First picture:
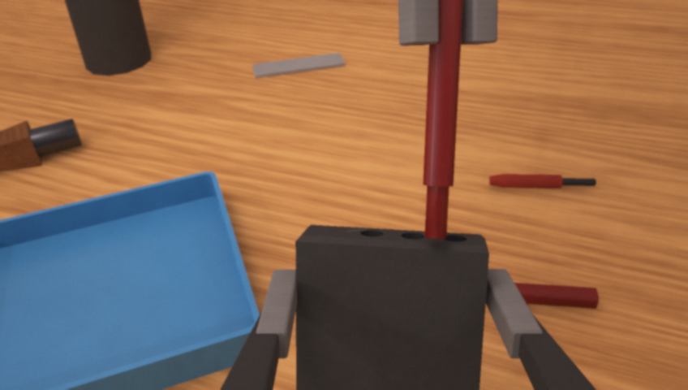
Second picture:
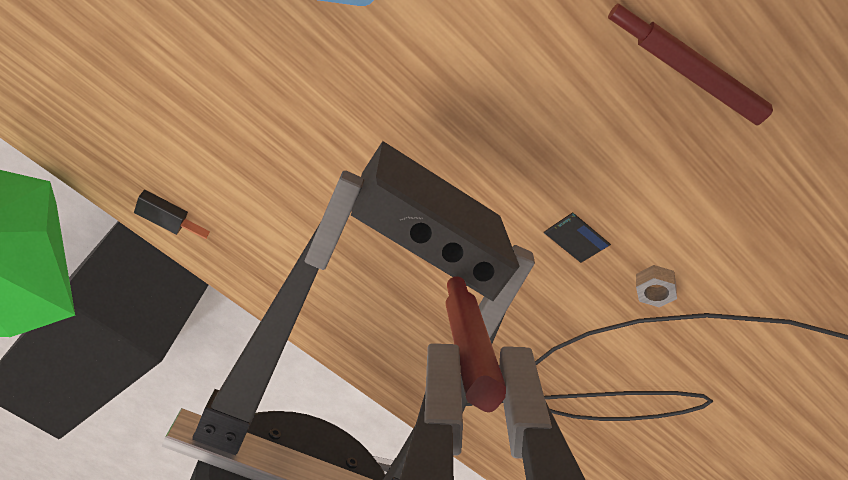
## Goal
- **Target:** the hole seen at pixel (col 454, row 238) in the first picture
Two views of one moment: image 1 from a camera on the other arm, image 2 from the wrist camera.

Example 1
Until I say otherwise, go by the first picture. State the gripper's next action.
Tilt the grasped insert's rear end 4 degrees closer to the camera, pivoting on its tip. Move the grasped insert 5 mm right and 8 mm farther from the camera. Then slide it straight in.
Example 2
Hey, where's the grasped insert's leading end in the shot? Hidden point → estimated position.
[435, 236]
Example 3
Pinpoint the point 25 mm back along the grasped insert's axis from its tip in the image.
[440, 139]
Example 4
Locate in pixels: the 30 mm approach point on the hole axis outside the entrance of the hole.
[461, 127]
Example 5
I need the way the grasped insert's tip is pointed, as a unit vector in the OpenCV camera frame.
[-0.02, 0.99, 0.14]
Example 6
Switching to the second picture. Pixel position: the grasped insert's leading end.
[456, 284]
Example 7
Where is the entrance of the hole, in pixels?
[483, 271]
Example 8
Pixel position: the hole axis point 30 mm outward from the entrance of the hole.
[494, 315]
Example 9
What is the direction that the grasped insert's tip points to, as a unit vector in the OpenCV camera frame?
[-0.05, -0.29, 0.96]
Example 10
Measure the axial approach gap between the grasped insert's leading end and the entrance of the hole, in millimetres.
2
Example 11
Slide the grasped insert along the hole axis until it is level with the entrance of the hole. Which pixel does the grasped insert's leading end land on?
[455, 281]
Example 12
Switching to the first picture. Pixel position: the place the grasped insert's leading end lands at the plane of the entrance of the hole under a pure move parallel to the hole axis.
[435, 245]
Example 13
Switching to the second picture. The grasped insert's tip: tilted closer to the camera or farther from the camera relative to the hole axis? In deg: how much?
3 degrees farther
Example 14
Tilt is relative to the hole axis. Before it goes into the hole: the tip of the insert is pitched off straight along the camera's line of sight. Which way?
Away from the lens
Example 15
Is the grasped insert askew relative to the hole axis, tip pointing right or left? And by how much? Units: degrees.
3 degrees left
